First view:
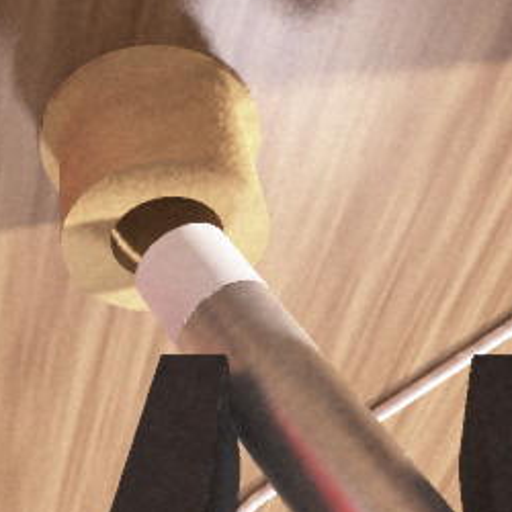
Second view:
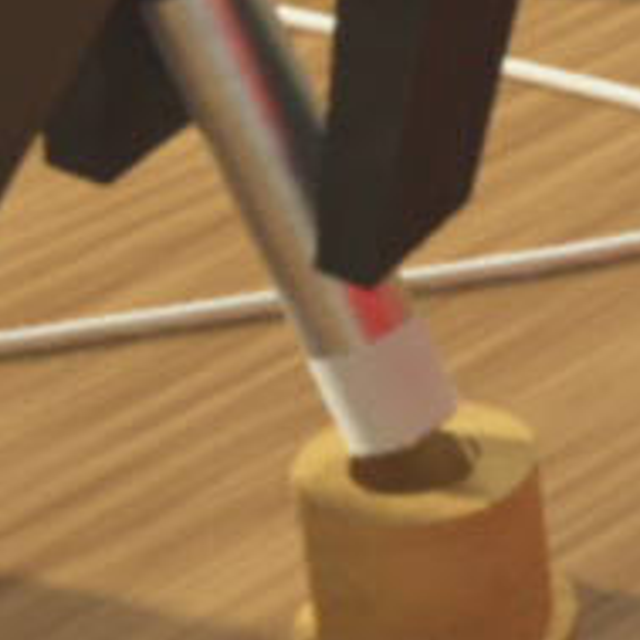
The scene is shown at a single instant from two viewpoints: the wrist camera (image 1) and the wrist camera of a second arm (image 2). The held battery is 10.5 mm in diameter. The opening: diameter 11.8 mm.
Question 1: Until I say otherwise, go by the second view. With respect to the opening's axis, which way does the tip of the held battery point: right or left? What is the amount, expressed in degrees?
Right, 16°
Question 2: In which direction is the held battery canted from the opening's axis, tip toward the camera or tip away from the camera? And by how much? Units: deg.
Toward, 12°
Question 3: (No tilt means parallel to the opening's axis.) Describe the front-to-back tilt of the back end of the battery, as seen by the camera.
Leaning away from the camera
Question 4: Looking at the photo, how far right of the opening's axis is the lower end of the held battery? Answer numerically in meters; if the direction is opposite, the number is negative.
-0.0002
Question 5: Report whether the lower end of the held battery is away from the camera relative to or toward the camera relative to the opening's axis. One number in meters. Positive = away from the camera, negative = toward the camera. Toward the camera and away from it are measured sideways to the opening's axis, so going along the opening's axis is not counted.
0.0013
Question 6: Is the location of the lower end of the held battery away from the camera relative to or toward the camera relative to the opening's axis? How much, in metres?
Away, 0.0013 m
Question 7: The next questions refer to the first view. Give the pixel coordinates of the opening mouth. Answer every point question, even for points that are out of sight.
x=168, y=239
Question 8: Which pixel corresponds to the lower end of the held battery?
x=180, y=262
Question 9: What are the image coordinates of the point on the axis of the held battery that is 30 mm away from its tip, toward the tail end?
x=344, y=478
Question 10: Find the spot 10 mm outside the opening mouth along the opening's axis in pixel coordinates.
x=178, y=309
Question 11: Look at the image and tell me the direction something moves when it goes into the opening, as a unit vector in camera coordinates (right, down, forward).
[-0.25, -0.62, 0.75]
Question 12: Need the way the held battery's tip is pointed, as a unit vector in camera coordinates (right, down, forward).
[-0.57, -0.54, 0.62]
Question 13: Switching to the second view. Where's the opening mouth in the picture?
x=414, y=462
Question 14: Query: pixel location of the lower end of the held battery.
x=407, y=428
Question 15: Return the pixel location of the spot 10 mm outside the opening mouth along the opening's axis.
x=400, y=363
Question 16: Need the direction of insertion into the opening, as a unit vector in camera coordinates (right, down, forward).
[0.03, 0.88, 0.46]
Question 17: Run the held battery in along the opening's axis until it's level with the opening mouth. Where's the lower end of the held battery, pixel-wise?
x=410, y=455
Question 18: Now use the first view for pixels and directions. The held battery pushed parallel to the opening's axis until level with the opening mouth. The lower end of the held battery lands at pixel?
x=177, y=244
